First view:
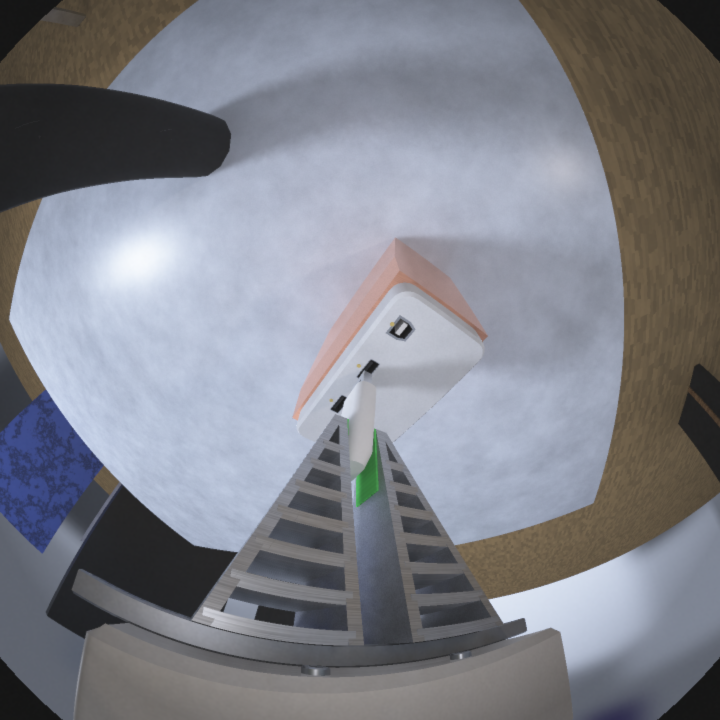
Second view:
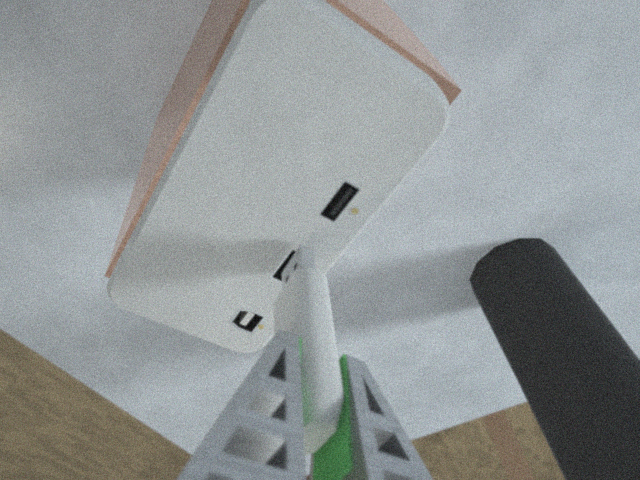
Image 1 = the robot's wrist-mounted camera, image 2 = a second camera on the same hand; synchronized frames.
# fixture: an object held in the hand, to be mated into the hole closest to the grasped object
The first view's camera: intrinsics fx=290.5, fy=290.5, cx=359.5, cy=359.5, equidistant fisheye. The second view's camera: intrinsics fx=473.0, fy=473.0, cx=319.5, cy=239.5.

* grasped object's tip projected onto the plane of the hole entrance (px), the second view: (297, 255)
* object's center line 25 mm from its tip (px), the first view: (357, 416)
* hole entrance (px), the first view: (368, 370)
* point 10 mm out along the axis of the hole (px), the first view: (367, 383)
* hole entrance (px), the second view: (288, 266)
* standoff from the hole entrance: 2.9 mm
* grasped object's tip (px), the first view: (362, 381)

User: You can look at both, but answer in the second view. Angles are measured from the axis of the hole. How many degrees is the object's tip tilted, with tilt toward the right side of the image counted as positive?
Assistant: -3°

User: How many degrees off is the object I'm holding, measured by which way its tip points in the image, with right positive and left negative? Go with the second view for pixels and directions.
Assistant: -3°
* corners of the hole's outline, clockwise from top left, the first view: (371, 359), (379, 364), (365, 381), (356, 376)
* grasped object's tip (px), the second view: (297, 261)

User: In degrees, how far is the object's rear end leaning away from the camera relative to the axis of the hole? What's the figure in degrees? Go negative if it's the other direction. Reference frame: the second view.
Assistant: 2

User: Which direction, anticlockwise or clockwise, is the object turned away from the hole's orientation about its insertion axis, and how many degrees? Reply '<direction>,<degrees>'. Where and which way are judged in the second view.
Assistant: anticlockwise,4
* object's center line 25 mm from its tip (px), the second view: (302, 328)
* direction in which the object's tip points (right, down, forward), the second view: [-0.09, -0.62, 0.78]
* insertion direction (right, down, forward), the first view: [0.03, -0.55, 0.83]

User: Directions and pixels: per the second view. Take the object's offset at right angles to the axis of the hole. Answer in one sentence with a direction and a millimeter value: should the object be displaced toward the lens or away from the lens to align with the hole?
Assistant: It should be displaced 4.3 mm away from the lens.

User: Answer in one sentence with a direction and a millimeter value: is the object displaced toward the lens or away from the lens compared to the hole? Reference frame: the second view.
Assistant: It is displaced 4.3 mm toward the lens.
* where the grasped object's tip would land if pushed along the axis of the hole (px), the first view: (362, 377)

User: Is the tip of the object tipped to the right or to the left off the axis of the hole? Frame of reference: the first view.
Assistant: right

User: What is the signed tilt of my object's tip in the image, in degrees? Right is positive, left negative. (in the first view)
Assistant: 3°

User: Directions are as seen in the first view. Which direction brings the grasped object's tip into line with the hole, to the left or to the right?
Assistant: right

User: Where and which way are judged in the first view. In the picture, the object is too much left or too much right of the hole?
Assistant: Too much left
